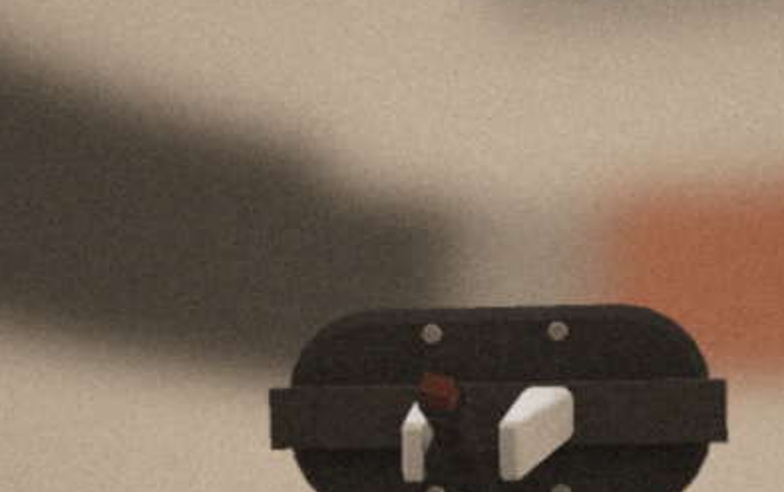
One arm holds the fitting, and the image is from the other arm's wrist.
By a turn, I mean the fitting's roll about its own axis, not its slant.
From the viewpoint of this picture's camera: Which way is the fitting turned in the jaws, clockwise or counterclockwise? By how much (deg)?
Clockwise, 18°
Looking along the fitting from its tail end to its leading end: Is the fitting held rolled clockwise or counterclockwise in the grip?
Counterclockwise
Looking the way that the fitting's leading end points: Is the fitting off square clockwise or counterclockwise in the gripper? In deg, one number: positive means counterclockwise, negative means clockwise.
18
